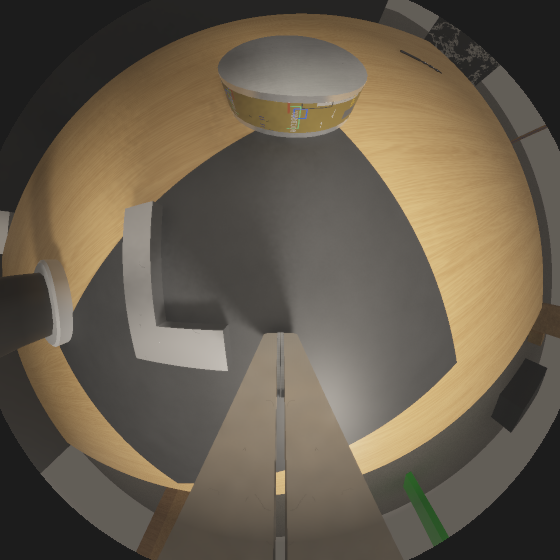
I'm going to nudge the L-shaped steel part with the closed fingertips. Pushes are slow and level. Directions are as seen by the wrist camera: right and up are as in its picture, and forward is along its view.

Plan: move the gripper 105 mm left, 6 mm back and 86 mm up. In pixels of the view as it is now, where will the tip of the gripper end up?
[124, 196]

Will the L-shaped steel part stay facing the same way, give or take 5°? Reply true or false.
false
